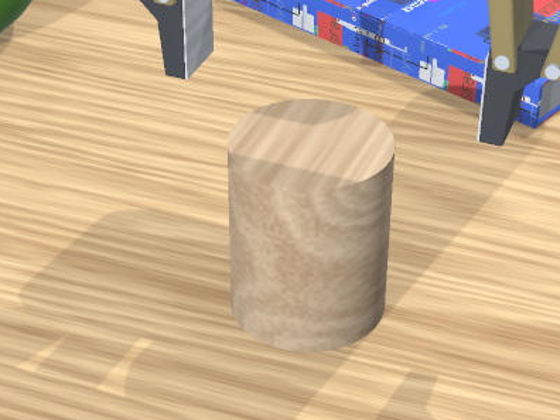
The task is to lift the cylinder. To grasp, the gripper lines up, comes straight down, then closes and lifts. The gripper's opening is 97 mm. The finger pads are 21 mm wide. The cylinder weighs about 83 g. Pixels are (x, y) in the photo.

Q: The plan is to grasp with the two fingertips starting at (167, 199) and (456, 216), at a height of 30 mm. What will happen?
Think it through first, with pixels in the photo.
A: Way in: clear.
The fingers overlap it by 34 mm from their tips.
Width at the pads: 51 mm
Once gripped, the pads press on it about 5° from head-on.
Weight: about 83 g
Center of mass: (309, 224), 13 mm horizontally from the middle of where it's gripped
The pads can hold that.
Answer: It's held firmly, and lifts cleanly.
